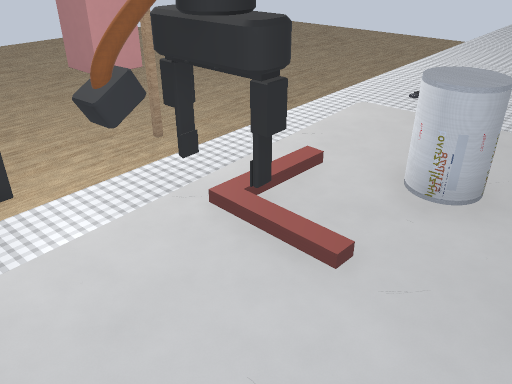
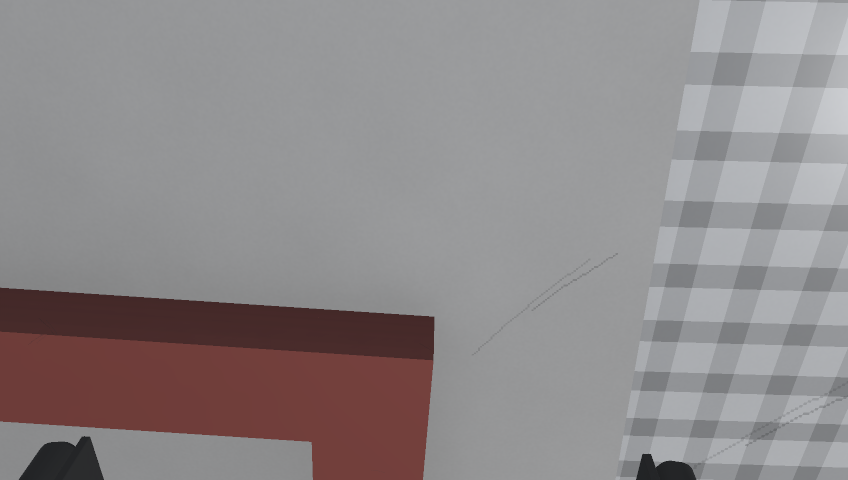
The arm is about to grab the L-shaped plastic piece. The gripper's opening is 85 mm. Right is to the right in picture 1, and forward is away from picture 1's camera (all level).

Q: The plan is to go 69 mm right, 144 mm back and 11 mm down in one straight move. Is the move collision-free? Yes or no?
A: Yes
